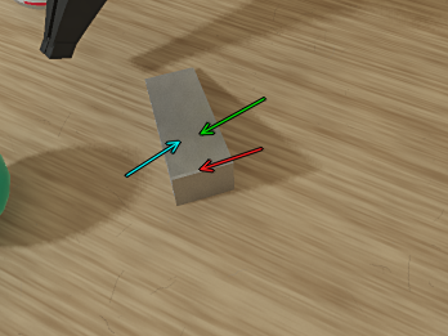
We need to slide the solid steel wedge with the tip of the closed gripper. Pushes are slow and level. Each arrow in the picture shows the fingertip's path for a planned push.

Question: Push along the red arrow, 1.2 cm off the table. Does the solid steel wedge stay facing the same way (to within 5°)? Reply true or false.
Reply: false
